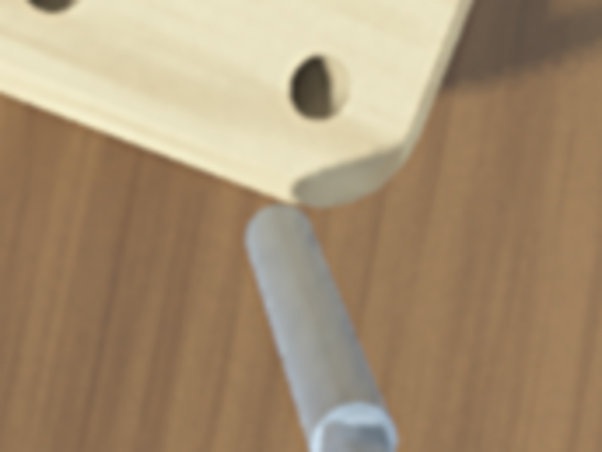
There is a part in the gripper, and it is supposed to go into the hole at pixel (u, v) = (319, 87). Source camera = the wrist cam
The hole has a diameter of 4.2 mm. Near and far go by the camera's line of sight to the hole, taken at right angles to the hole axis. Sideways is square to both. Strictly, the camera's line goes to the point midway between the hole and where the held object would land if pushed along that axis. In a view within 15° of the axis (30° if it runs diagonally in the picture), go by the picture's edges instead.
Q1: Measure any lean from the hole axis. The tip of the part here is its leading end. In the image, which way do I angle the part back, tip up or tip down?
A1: Tip down
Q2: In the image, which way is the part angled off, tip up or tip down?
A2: Tip up
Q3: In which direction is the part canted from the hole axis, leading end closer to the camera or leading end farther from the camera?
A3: Farther
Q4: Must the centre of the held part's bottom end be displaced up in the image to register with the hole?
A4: Yes
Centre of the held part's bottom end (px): (278, 233)
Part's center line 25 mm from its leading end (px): (343, 415)
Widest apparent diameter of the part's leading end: 67 px
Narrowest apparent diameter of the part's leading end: 62 px
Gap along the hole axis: 2.7 mm
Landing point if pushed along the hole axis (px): (263, 225)
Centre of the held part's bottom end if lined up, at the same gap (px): (335, 93)
